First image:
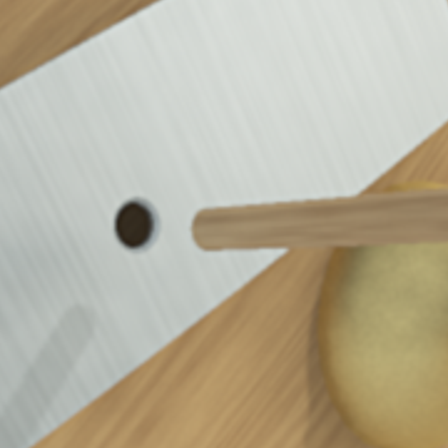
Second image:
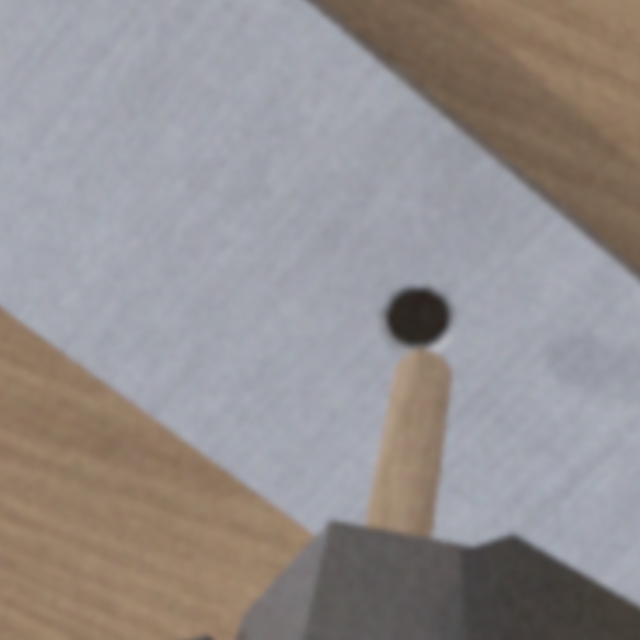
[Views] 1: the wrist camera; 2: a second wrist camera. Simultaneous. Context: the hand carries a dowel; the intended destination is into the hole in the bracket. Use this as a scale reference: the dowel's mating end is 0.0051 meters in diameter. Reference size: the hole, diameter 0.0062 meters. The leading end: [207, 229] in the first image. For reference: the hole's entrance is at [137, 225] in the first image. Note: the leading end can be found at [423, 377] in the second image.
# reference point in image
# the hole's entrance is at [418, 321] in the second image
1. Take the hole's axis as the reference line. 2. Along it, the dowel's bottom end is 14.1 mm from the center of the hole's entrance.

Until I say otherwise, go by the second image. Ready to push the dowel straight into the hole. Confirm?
No. Tilt the dowel's tail end 4 degrees right and 4 degrees to the far side, pivoting on its leading end. Shift the dowel 1 mm to the far side. Then slide it straight in.
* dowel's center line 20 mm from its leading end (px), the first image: [335, 221]
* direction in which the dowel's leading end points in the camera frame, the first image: [-0.57, 0.06, 0.82]
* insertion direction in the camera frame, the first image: [-0.49, 0.01, 0.87]
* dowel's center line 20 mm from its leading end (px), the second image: [408, 468]
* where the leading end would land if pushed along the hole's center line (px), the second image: [420, 313]
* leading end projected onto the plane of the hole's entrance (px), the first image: [142, 228]
